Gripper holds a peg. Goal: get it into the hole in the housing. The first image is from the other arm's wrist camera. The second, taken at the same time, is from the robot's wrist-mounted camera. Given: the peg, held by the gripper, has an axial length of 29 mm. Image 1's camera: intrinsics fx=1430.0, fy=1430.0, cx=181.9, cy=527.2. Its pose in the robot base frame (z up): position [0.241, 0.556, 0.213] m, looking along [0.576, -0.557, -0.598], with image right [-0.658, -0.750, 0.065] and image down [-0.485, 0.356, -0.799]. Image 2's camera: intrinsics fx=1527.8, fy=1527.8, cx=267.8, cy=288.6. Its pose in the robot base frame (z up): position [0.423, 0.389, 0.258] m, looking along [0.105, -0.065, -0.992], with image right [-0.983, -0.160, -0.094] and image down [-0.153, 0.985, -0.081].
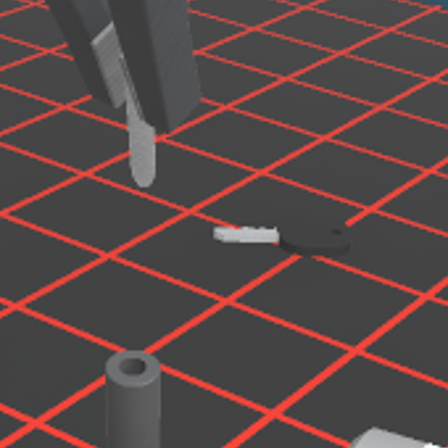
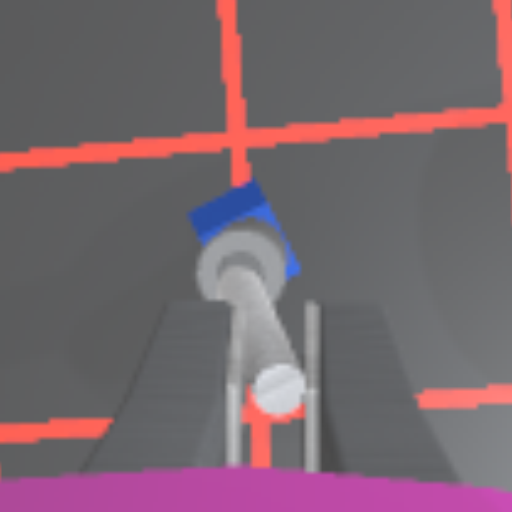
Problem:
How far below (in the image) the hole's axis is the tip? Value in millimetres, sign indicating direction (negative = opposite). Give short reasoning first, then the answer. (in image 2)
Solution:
Tip at (235, 281), hole at (240, 273)
Gap along the axis ≈ 47.3 mm
Pushed straight in, it lands at (248, 256)
Its miss has a component of 16.8 px toward the top of the picture
Scale that way ≈ 7.28 px/mm
Offset = 16.8 / 7.28 = 2.3 mm
So: -2.3

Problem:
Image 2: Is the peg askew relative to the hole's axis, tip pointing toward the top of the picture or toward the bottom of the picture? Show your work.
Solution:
Tip at (235, 281)
20 mm back along its center line: (264, 351)
If it were straight, that would be at (227, 296)
The difference has a component of 55.8 px toward the bottom of the picture
At about 10.64 px/mm, that's 55.8 / 10.64 = 5.2 mm
Its back end leans asin(5.2 / 20) = 15° that way, so its tip points toward the top of the picture
So: Up

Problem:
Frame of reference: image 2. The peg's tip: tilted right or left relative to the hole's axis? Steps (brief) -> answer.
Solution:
Tip at (235, 281)
20 mm back along its center line: (264, 351)
If it were straight, that would be at (227, 296)
The difference has a component of 36.4 px right
At about 10.69 px/mm, that's 36.4 / 10.69 = 3.4 mm
Its back end leans asin(3.4 / 20) = 10° that way, so its tip points left
So: Left
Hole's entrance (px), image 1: (132, 366)
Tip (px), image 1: (144, 180)
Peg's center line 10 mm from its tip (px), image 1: (142, 147)
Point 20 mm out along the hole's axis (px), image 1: (132, 294)
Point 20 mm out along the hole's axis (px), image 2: (235, 284)
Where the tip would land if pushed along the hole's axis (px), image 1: (143, 363)
